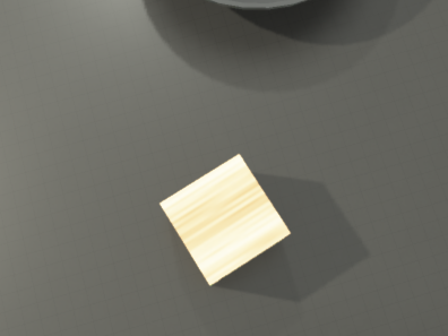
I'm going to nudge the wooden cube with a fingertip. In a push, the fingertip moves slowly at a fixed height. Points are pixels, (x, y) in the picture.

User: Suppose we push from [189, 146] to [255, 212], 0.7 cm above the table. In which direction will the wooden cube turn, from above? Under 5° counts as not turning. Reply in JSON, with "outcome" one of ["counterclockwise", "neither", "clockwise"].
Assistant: {"outcome": "clockwise"}
